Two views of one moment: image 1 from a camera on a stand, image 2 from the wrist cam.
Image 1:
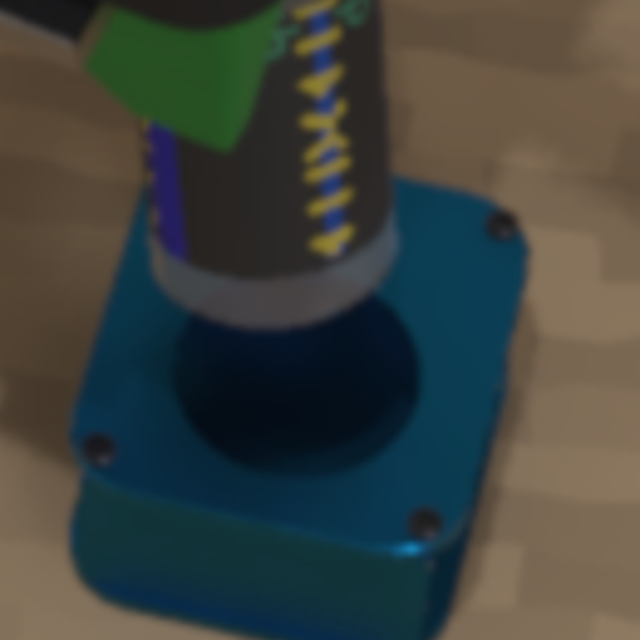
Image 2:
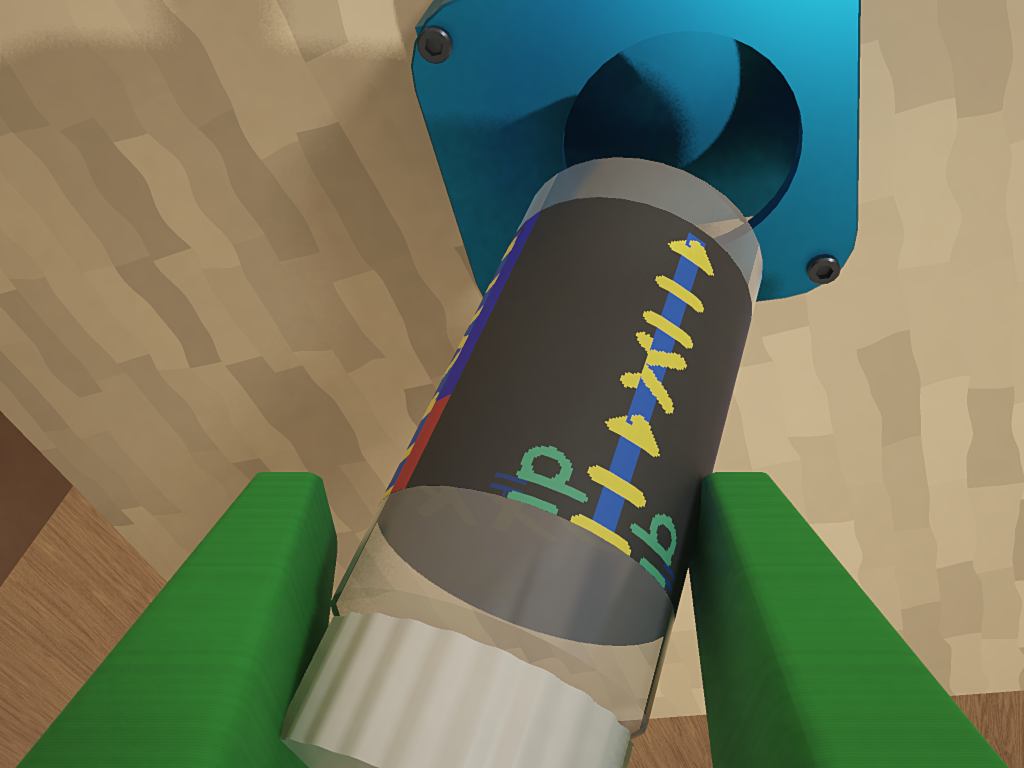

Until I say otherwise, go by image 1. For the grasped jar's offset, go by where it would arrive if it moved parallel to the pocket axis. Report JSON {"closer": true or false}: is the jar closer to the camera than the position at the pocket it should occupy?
{"closer": false}

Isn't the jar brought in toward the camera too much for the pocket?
No

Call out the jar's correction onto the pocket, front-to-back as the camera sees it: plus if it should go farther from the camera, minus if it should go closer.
-7 mm

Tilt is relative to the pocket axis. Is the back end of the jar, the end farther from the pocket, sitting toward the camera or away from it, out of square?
Away from it

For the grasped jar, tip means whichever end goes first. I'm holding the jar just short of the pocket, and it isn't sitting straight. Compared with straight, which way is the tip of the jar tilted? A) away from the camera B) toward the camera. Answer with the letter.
B

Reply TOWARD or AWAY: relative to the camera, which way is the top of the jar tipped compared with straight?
AWAY

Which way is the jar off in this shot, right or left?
It's off to the left.

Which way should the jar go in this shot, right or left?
It should go right.

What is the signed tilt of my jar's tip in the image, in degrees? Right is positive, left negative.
8°
